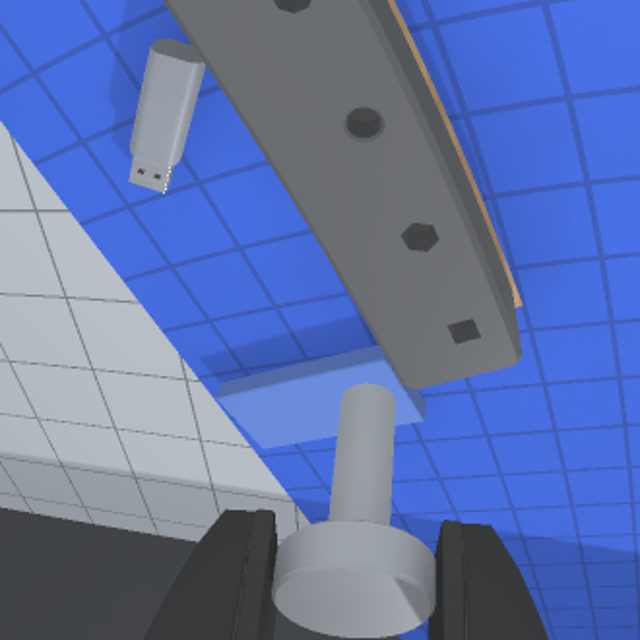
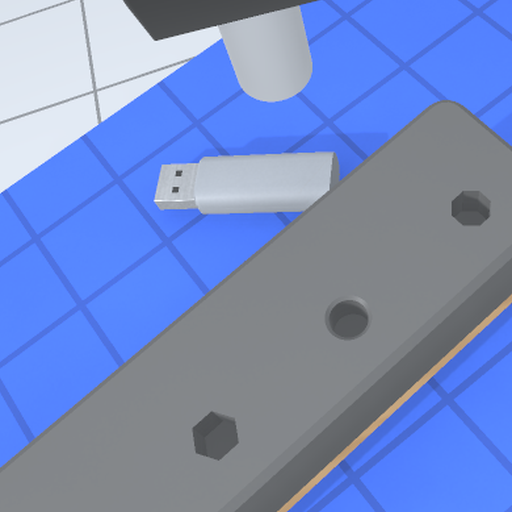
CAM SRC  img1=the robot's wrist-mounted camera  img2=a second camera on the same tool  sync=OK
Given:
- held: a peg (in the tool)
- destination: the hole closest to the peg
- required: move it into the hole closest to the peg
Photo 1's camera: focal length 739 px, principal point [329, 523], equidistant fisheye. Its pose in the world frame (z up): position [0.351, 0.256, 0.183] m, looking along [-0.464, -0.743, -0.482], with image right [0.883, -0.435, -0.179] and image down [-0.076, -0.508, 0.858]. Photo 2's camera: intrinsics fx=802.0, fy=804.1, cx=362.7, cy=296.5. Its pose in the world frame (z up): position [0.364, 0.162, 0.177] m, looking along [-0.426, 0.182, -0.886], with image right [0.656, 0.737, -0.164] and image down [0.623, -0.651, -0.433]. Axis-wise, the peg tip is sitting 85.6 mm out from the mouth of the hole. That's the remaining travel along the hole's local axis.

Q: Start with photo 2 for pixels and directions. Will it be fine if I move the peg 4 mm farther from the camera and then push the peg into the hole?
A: Yes. It's already straight, so go ahead.
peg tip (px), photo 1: [368, 396]
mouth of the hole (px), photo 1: [363, 124]
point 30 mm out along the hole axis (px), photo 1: [358, 190]
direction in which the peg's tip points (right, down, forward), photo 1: [0.09, -0.84, 0.53]
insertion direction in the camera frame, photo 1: [0.07, -0.84, 0.54]
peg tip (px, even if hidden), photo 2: [276, 76]
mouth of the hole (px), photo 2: [348, 317]
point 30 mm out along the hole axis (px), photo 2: [330, 258]
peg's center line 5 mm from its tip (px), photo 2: [267, 44]
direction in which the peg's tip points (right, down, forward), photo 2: [0.09, 0.37, 0.93]
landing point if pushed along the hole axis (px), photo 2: [354, 334]
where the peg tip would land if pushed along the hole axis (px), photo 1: [380, 124]
